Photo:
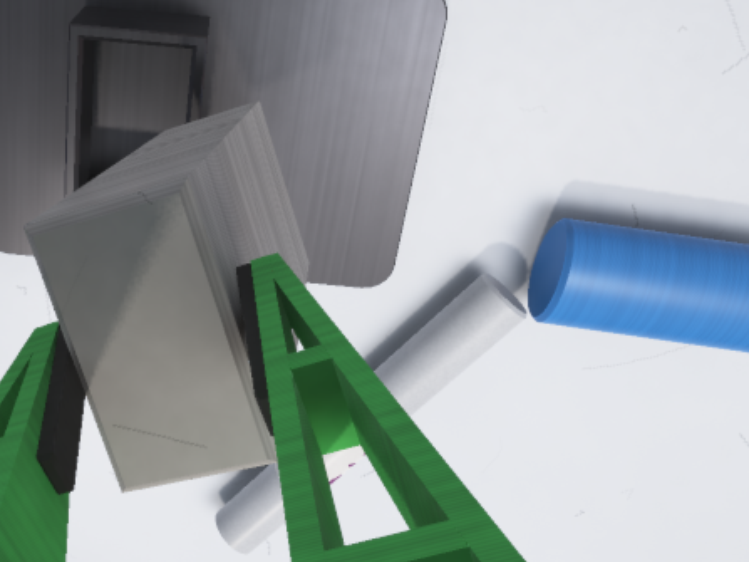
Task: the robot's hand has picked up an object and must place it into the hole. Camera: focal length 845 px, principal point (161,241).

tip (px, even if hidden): (238,195)
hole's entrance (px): (131,130)
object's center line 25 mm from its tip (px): (220,225)
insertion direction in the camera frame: [0.07, -0.42, 0.91]
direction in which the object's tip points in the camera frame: [0.20, -0.26, 0.94]
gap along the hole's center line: 16.9 mm

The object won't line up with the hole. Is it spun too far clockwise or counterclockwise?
It's spun 24.3° too far counterclockwise.

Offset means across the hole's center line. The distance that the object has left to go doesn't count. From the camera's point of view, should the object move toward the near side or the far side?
Toward the near side.

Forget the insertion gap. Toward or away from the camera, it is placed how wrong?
Too far away from the camera

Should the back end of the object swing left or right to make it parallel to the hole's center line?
right

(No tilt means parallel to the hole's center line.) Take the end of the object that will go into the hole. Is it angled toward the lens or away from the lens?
Away from the lens
